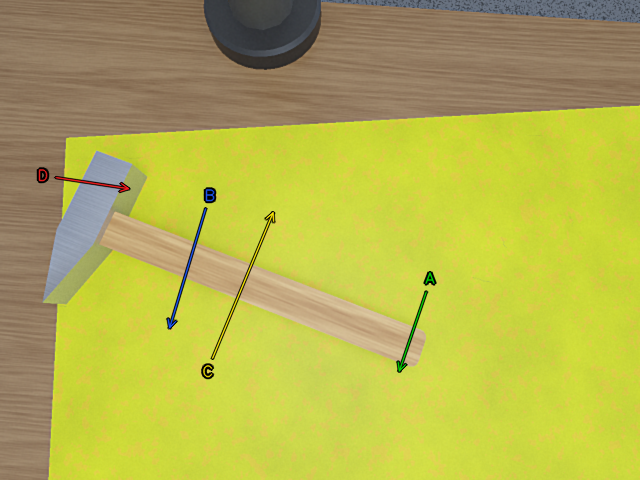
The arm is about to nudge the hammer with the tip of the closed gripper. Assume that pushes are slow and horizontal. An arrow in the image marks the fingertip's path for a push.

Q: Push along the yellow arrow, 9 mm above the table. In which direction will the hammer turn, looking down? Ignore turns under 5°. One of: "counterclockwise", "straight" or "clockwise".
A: counterclockwise
